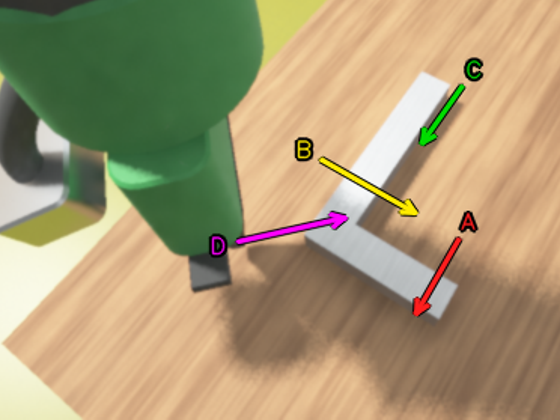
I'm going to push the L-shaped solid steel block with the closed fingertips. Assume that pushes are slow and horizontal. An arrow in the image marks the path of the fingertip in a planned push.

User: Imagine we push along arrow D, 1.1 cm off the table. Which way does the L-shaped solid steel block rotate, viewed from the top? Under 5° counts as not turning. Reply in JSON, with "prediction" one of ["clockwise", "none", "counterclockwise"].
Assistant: {"prediction": "counterclockwise"}
